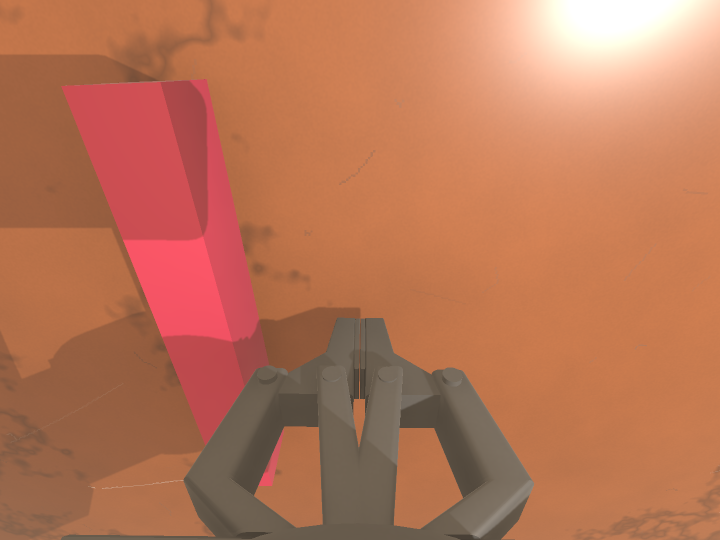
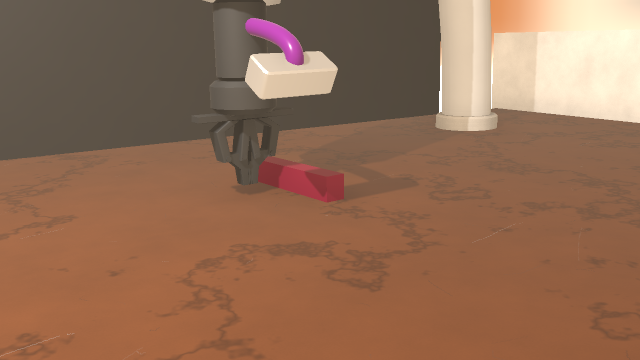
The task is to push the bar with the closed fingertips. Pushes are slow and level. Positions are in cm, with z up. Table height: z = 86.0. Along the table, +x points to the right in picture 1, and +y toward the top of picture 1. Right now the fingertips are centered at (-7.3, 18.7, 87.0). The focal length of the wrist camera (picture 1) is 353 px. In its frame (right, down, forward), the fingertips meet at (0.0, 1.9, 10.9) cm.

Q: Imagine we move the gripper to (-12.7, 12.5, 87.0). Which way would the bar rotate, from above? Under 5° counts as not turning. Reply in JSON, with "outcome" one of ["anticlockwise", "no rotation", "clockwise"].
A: {"outcome": "clockwise"}
